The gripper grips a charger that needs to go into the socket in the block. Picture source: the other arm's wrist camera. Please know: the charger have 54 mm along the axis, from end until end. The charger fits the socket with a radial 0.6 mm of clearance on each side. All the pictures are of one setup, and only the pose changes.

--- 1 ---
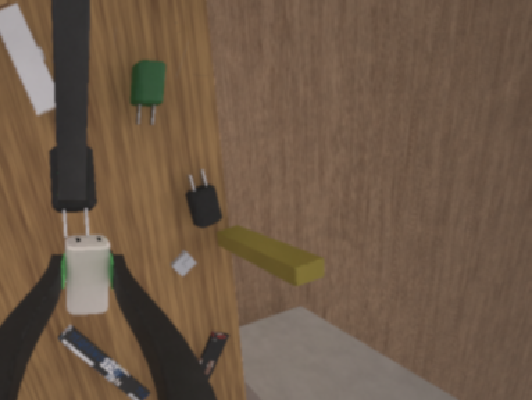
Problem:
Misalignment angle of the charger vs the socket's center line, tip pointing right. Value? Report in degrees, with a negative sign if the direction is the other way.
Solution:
4
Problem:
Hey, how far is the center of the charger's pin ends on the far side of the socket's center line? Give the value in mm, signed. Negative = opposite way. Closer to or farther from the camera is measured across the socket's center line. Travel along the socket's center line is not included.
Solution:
-5.1
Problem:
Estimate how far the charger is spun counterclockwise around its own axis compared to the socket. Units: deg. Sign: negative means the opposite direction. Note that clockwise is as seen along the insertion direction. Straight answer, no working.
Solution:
0
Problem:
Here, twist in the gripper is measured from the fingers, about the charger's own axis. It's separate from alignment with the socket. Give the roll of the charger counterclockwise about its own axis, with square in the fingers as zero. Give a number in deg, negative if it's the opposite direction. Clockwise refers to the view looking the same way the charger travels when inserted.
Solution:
0

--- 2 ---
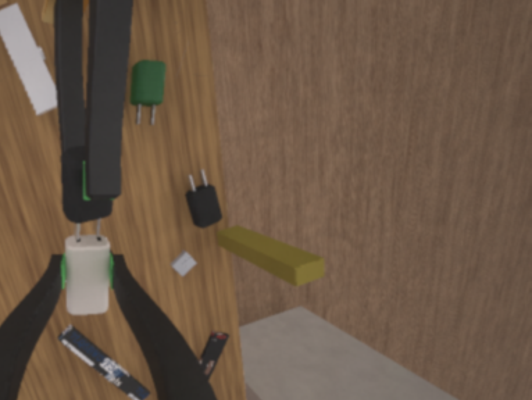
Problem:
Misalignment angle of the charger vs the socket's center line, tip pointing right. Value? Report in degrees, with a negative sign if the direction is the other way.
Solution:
-2
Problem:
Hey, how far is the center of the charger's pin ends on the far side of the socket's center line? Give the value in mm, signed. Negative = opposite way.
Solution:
0.7

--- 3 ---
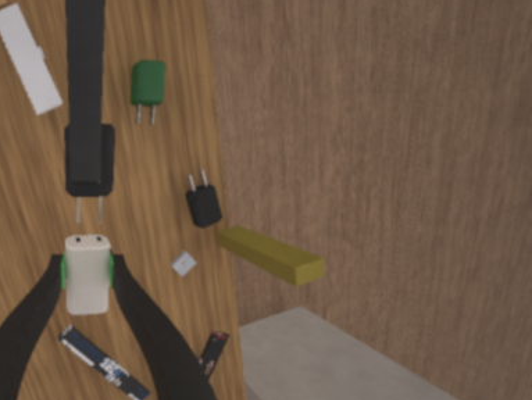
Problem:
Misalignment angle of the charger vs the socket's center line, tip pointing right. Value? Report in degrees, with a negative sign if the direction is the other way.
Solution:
0
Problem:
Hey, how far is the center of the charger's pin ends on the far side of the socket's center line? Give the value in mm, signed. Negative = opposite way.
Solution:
-0.4
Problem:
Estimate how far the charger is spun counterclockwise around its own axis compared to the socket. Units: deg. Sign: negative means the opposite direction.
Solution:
0
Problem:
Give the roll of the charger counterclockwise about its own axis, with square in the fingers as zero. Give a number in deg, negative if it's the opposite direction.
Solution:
7
